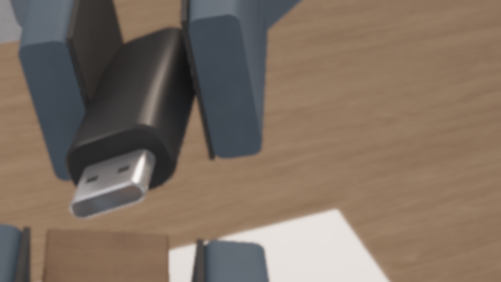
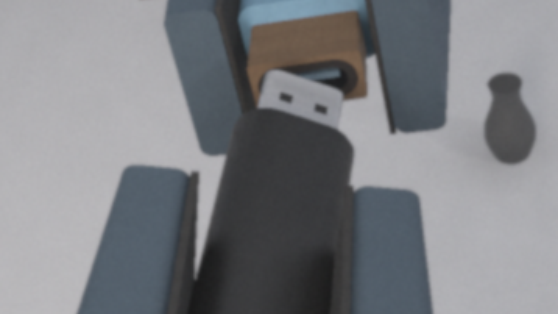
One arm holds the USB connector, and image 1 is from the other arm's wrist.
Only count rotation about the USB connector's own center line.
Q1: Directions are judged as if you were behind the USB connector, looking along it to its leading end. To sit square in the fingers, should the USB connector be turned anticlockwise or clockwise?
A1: Anticlockwise
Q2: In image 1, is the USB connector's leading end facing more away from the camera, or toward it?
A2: Toward
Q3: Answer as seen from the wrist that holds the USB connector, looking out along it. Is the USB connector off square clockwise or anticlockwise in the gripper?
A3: Clockwise
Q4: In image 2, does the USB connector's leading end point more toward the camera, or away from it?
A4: Away
